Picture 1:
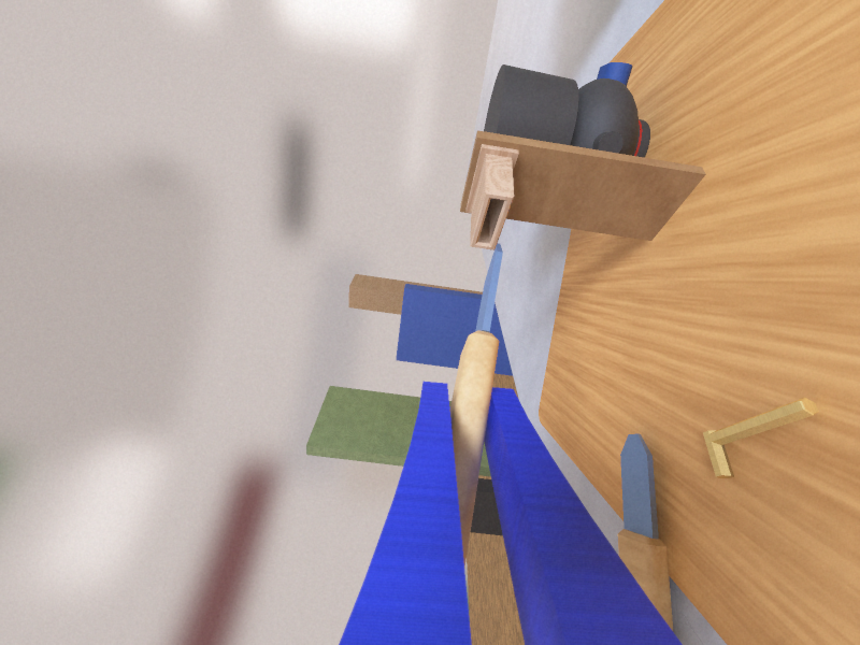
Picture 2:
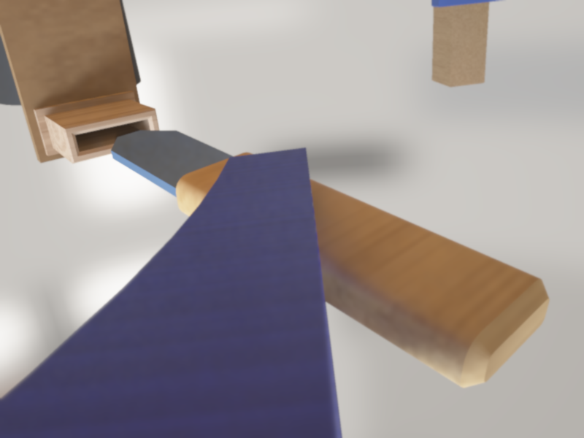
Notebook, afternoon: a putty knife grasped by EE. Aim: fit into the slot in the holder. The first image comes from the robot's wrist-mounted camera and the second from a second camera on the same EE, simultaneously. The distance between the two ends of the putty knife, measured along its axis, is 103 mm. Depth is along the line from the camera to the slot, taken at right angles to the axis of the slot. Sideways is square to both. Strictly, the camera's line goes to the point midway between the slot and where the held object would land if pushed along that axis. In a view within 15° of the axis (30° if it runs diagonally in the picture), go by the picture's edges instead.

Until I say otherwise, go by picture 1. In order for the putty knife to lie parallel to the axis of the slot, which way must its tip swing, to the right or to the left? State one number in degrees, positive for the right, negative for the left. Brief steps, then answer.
Tip at (496, 249)
50 mm back along its center line: (472, 387)
If it were straight, that would be at (498, 382)
The difference has a component of 27.2 px to the left
At about 3.68 px/mm, that's 27.2 / 3.68 = 7.4 mm
Its back end leans asin(7.4 / 50) = 9° that way, so its tip points to the right
Answer: -9

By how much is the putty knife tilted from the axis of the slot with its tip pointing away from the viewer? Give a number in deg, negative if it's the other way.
-6

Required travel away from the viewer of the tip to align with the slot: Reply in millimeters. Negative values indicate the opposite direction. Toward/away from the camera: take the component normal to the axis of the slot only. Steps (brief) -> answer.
Picture 1: tip at (496, 249), slot at (490, 224)
Picture 2: tip at (129, 135), slot at (115, 135)
Let g be the gap along the axis, d the offset away from picture 1's camera, and s the offset to the right in picture 1
s ≈ 2.0 mm
In picture 1 it looks 8.5 mm out along the axis: 0.65 g + 0.76 d - 0.01 s = 8.5
In picture 2 it looks -1.6 mm across the axis (down is positive): -0.83 d - 0.56 s = -1.6
Solving: g = 12.4 mm, d = 0.6 mm
Answer: -0.6
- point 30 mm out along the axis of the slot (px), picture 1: (490, 288)
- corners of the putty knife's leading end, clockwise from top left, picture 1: (497, 243), (500, 243), (495, 255), (492, 254)
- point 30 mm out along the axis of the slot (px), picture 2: (157, 157)
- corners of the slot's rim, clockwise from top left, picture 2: (75, 135), (149, 119), (152, 135), (80, 152)
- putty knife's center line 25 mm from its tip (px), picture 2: (183, 164)
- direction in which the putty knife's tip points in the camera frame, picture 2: [-0.68, -0.35, 0.64]
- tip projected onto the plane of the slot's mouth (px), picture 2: (114, 128)
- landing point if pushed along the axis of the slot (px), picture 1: (496, 225)
